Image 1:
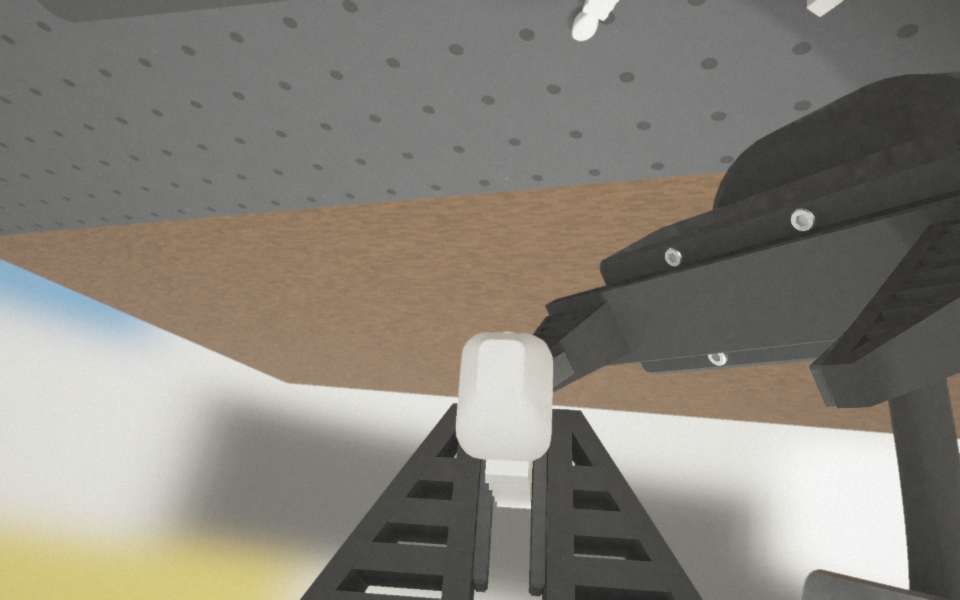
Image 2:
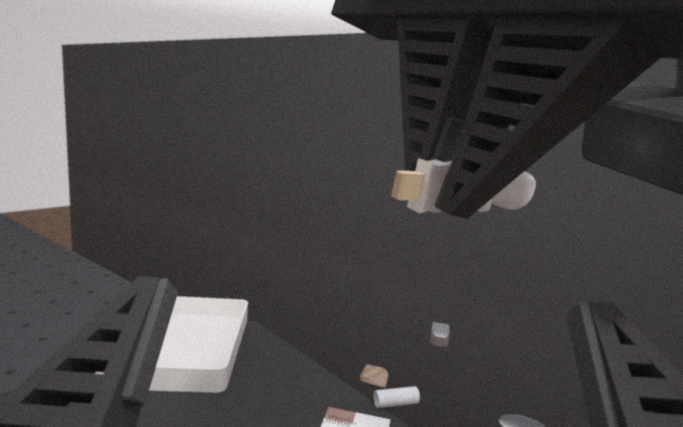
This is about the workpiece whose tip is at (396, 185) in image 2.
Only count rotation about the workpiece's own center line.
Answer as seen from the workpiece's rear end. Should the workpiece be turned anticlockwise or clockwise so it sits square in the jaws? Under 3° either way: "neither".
neither
